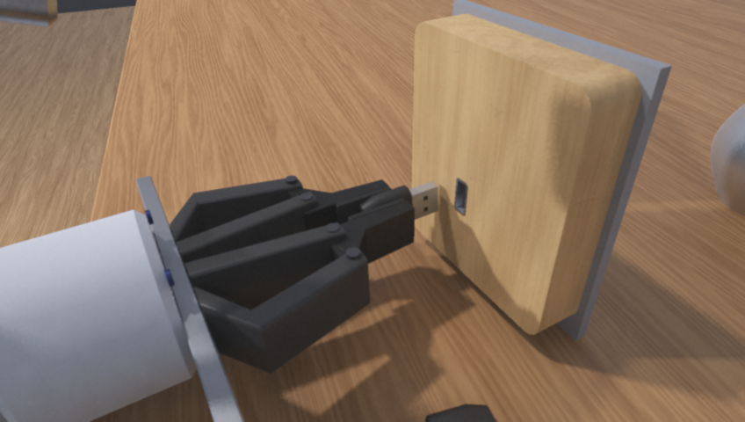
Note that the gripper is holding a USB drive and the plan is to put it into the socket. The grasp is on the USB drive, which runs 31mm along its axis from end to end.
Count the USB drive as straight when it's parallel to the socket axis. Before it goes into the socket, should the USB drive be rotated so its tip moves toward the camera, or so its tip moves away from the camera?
It should be rotated so its tip moves away from the camera.
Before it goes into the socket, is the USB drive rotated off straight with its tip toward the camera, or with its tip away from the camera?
It's rotated with its tip toward the camera.
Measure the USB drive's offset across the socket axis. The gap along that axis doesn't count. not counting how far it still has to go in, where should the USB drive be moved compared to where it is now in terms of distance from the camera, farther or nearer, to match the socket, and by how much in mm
nearer, 13.7 mm
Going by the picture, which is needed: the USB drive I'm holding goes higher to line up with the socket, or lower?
lower
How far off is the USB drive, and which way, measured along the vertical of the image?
3.6 mm toward the top
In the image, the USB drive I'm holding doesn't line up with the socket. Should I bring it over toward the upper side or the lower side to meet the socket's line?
lower
